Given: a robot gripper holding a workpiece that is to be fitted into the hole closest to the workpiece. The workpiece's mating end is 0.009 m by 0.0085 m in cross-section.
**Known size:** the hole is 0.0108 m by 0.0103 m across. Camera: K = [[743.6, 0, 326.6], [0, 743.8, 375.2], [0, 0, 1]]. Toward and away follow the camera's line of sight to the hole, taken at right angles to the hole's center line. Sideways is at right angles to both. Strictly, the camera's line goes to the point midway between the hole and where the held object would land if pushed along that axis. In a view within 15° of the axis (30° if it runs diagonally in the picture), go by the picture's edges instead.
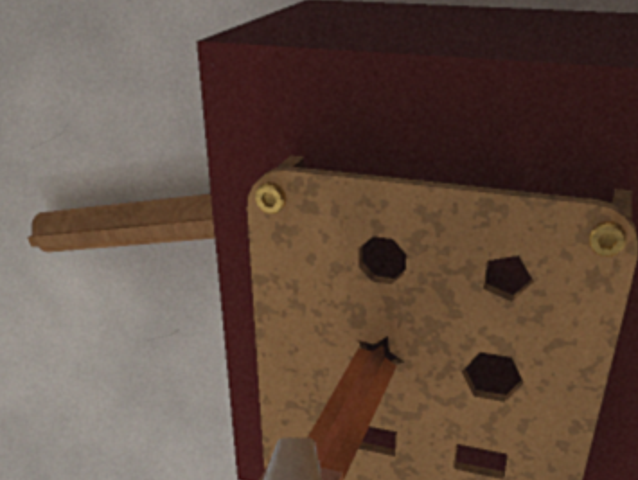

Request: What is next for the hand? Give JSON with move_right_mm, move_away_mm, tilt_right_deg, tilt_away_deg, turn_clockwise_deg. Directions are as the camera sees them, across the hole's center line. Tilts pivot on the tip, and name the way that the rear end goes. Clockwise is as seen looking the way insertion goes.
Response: {"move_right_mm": 0.1, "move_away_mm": -0.4, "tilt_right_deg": 0, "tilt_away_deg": 0, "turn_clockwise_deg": 0}
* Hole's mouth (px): (378, 357)
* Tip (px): (375, 362)
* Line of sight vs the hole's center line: 35.0°
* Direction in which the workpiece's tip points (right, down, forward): [0.32, -0.53, 0.79]
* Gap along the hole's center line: 1.5 mm
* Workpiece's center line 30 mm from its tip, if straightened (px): (330, 448)
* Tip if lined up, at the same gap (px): (376, 360)
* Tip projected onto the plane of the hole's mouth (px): (377, 358)
